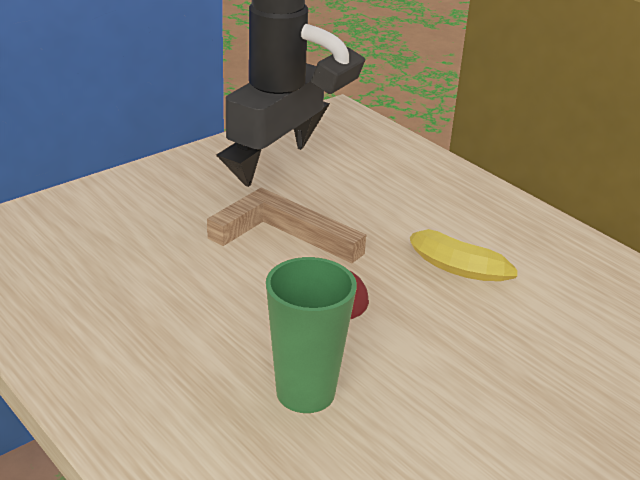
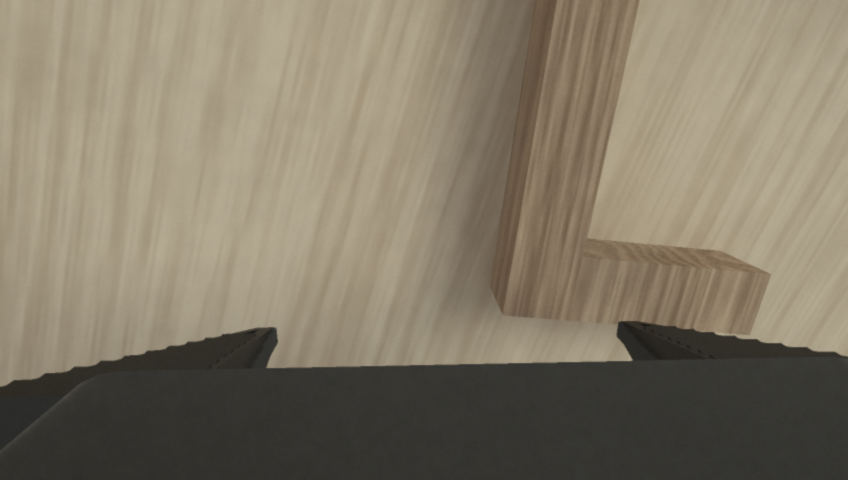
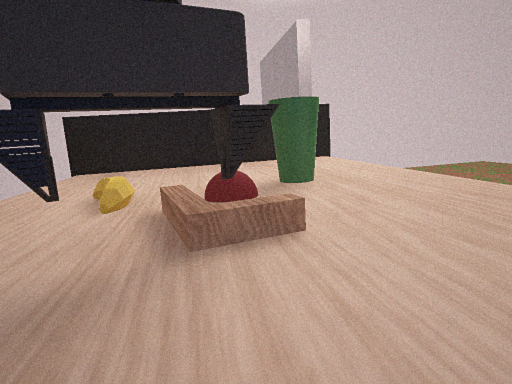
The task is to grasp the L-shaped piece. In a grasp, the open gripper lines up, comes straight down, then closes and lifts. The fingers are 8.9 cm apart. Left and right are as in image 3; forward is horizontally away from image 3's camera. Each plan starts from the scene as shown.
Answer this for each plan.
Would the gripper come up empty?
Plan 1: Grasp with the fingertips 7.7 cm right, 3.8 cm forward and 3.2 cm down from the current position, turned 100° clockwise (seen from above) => No.
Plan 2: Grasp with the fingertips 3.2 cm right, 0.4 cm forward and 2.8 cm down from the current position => Yes.
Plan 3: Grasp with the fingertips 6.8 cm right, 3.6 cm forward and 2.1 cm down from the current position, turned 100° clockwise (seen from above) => No.
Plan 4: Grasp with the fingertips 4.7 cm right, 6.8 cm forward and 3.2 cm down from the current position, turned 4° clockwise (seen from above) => Yes.
